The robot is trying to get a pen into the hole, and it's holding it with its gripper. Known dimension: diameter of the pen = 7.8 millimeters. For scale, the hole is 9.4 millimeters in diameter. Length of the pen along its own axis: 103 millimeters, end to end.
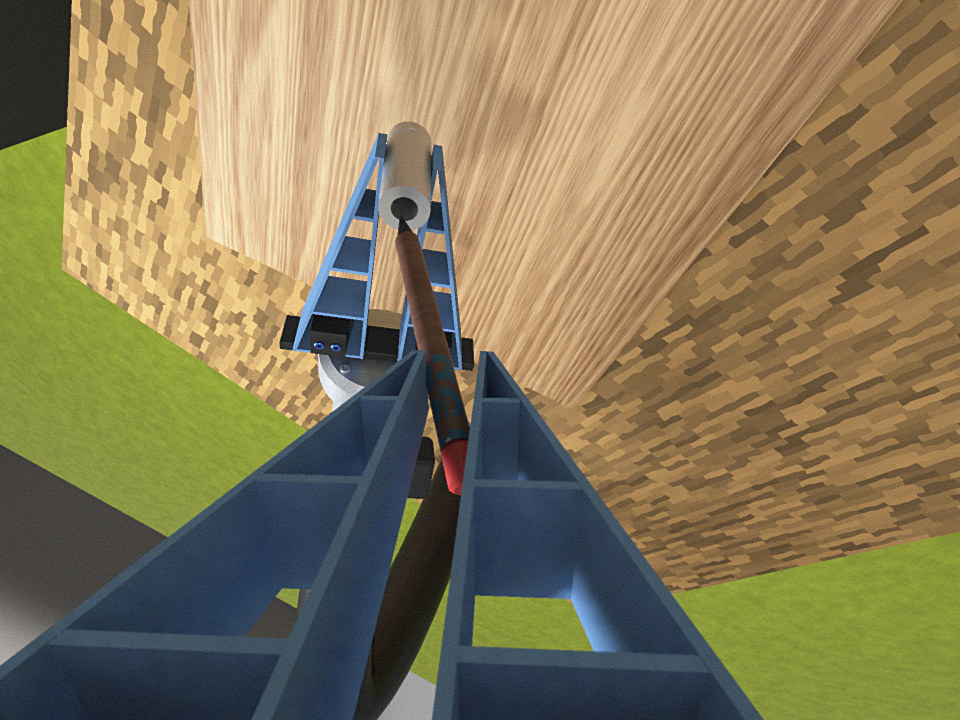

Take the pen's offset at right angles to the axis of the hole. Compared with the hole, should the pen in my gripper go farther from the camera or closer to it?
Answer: It should go closer to the camera.
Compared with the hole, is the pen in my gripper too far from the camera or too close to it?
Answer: It's too far from the camera.
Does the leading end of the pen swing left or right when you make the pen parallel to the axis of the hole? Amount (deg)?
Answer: Right, 10°
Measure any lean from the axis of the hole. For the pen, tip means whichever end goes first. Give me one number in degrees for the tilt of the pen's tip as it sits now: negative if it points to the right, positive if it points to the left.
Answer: +10°
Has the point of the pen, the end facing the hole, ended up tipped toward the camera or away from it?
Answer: Away from it
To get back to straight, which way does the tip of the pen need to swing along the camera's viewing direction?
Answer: Toward the camera
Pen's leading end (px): (400, 216)
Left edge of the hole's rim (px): (390, 207)
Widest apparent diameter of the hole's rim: 28 px
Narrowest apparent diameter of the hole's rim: 23 px
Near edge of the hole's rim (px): (405, 197)
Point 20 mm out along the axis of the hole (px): (401, 245)
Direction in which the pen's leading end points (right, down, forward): [-0.24, -0.74, 0.62]
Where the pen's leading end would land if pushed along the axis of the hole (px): (401, 213)
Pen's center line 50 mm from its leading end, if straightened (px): (391, 321)
